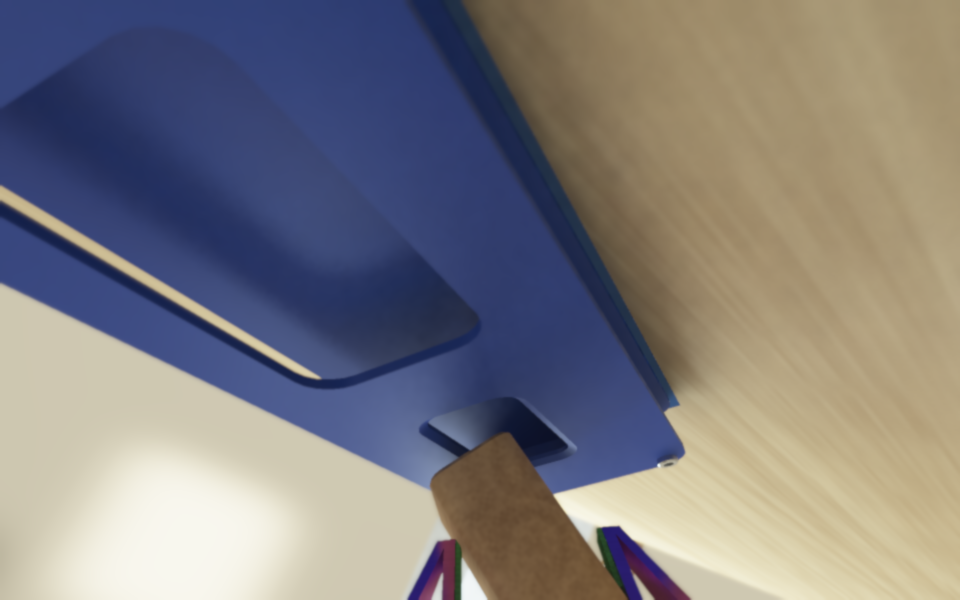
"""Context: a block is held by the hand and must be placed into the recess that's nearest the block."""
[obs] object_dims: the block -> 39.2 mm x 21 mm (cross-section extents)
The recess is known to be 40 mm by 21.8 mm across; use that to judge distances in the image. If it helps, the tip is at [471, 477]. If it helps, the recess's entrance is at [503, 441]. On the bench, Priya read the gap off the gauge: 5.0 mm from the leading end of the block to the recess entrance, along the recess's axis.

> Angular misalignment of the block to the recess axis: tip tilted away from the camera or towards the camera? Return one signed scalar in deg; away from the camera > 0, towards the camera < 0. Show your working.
If it were straight, the block would be seen about 71° from end-on
It's seen about 75° from end-on
Its tail end leans 75 - 71 = 4° away from the camera, so its tip points towards the camera
=> -4
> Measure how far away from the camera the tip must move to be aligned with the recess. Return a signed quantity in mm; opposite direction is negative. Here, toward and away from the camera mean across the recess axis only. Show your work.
Tip at [471, 477], recess at [503, 441]
Gap along the axis ≈ 5.0 mm
Pushed straight in, it lands at [468, 458]
Its miss has a component of 12.4 px away from the camera
Scale that way ≈ 1.56 px/mm
Offset = 12.4 / 1.56 = 7.9 mm
=> -7.9
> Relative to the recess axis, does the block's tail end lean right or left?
Right
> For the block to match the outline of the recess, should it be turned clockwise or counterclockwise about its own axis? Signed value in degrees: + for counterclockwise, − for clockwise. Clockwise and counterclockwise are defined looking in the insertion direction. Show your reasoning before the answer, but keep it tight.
Across its tip, its midline runs from [436, 500] to [504, 456]
Matched to the recess, that would run from [441, 502] to [501, 452]
So it's rolled about 24° clockwise
=> 24
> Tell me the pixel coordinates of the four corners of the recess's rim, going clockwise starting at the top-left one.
[420, 426], [511, 397], [574, 453], [497, 474]
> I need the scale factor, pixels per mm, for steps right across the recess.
4.2
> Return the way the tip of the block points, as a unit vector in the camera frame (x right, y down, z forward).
[-0.54, -0.70, 0.47]
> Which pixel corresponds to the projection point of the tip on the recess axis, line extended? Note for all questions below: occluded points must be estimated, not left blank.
[506, 461]
